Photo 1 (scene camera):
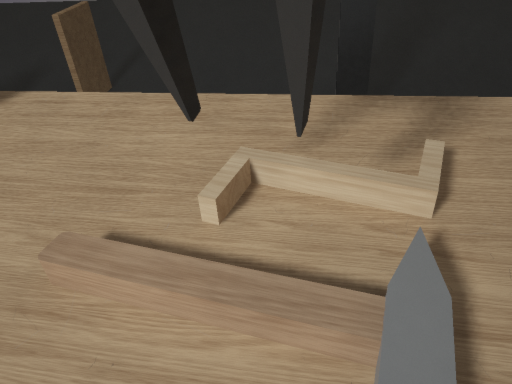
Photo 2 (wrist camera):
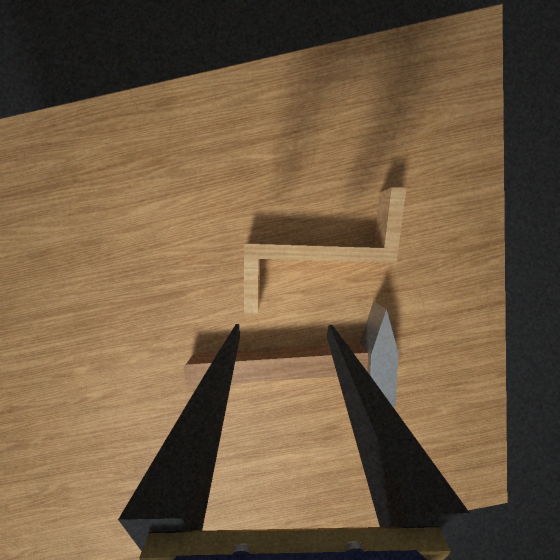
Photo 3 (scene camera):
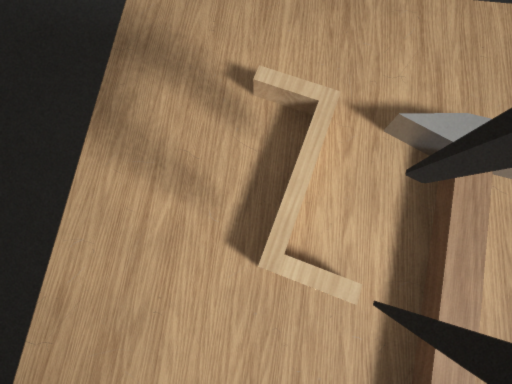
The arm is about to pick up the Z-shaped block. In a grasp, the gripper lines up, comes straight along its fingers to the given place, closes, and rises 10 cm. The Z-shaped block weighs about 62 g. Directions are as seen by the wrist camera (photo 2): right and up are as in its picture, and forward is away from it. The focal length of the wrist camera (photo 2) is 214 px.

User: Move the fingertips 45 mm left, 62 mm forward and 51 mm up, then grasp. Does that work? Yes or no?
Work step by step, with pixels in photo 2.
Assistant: Open fingertips: (208, 270) and (273, 270)
Their height above the table: 14 mm
Way in: clear.
The fingers overlap it by 13 mm from their tips.
Width at the pads: 15 mm
Once gripped, the pads press on it head-on.
Weight: about 62 g
Center of mass: (319, 252)
The pads can hold that.
Answer: Yes

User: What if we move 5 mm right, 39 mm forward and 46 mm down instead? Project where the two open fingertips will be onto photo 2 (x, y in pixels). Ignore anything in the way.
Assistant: (252, 368) and (324, 368)

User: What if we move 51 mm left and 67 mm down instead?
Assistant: (175, 413) and (264, 412)

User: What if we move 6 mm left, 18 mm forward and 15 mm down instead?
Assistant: (236, 342) and (316, 342)

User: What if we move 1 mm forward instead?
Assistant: (239, 329) and (327, 329)
